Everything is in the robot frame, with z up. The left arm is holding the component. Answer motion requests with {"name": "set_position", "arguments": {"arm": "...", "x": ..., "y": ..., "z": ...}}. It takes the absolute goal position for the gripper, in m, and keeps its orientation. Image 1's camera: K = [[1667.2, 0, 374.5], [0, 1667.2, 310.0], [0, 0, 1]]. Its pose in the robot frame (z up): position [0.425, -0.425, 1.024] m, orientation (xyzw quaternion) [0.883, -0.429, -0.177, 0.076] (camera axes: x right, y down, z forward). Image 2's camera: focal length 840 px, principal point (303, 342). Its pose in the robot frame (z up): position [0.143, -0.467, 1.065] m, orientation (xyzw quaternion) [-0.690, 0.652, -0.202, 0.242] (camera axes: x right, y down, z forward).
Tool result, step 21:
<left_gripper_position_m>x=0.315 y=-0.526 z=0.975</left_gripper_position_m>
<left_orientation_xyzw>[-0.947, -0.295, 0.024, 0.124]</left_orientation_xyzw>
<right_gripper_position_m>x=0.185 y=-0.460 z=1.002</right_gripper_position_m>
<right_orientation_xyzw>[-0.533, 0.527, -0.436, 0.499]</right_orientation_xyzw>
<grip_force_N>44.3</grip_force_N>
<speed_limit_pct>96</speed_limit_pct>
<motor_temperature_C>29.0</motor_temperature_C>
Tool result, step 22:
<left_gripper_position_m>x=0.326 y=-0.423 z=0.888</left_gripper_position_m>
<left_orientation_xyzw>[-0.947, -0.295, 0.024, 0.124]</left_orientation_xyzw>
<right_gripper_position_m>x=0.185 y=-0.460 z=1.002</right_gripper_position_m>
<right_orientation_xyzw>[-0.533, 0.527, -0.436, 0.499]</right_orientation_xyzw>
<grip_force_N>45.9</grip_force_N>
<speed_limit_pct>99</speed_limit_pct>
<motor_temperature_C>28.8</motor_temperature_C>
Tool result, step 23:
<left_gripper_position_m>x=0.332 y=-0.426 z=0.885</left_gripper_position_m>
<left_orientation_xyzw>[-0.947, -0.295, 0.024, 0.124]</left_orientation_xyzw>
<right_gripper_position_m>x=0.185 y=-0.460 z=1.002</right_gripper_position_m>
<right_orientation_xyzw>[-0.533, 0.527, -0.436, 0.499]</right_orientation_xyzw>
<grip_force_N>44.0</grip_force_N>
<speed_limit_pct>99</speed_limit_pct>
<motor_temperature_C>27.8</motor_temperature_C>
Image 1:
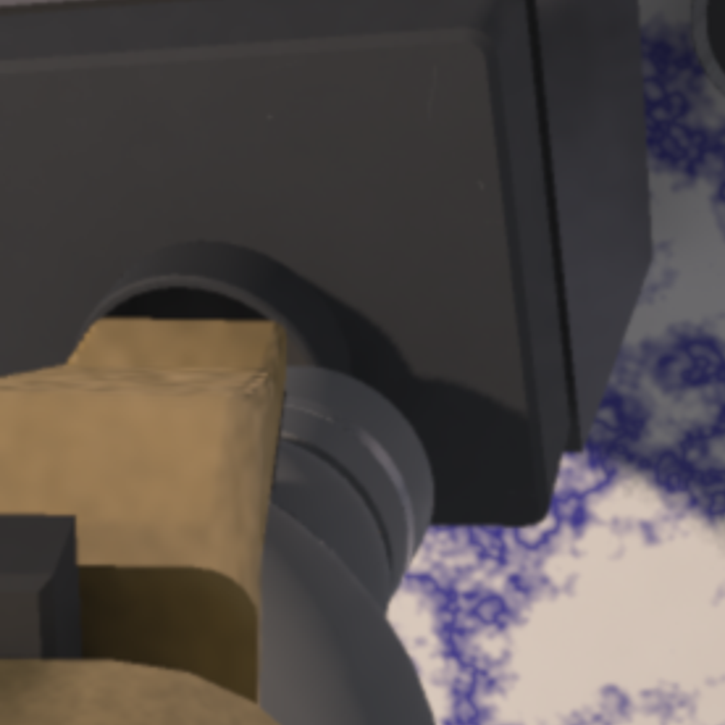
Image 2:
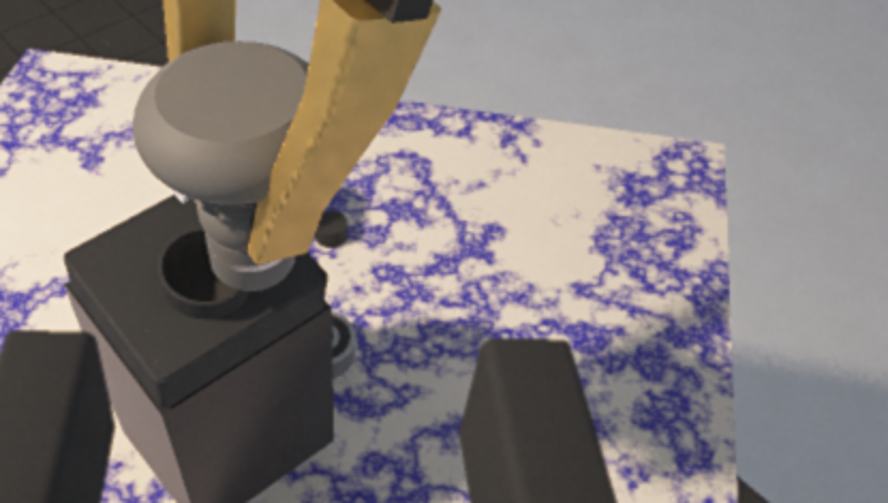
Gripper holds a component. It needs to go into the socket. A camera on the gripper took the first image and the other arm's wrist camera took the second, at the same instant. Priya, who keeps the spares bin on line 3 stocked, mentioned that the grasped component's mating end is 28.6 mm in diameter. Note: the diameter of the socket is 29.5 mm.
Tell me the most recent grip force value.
44.0 N
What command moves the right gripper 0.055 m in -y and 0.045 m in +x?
{"name": "set_position", "arguments": {"arm": "right", "x": 0.230, "y": -0.515, "z": 1.002}}
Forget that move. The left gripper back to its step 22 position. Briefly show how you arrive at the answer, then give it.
Now at x=0.332 y=-0.426 z=0.885
Move by x=-0.006 y=0.003 z=0.003
x: 0.332 - 0.006 = 0.326
y: -0.426 + 0.003 = -0.423
z: 0.885 + 0.003 = 0.888
Final answer: {"name": "set_position", "arguments": {"arm": "left", "x": 0.326, "y": -0.423, "z": 0.888}}
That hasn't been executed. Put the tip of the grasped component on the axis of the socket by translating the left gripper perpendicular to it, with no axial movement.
{"name": "set_position", "arguments": {"arm": "left", "x": 0.330, "y": -0.410, "z": 0.887}}
